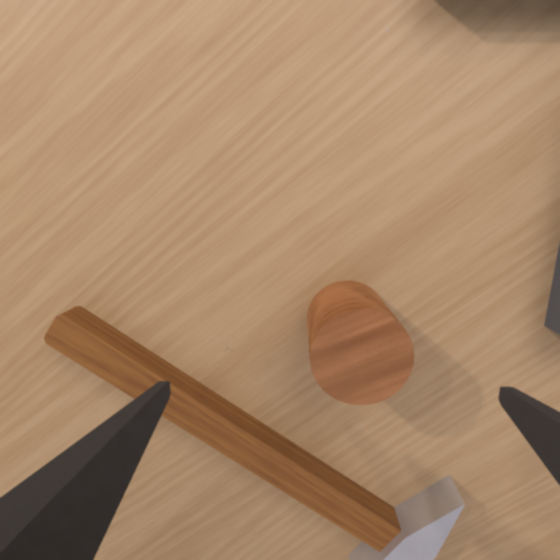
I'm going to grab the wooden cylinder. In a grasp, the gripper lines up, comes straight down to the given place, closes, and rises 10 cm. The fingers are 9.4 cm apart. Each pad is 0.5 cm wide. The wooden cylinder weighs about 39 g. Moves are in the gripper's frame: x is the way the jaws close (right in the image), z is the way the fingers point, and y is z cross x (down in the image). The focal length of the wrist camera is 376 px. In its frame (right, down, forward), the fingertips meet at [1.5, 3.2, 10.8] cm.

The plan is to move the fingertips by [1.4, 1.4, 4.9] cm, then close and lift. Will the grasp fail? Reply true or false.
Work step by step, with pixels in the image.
Open fingertips: [244, 358] and [468, 361]
Their height above the table: 4.2 cm
Way in: clear.
The fingers overlap it by 0.7 cm from their tips.
Width at the pads: 4.0 cm
Once gripped, the pads press on it head-on.
Weight: about 39 g
Center of mass: [353, 336], 0.4 cm horizontally from the middle of where it's gripped
The pads can hold that.
Answer: false

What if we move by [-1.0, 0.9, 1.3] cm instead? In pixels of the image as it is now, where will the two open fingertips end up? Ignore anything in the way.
[156, 391] and [443, 396]

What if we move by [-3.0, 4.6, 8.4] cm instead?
[173, 384] and [348, 387]

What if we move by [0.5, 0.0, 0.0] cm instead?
[187, 387] and [517, 393]

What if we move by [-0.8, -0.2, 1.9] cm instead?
[165, 355] and [445, 358]
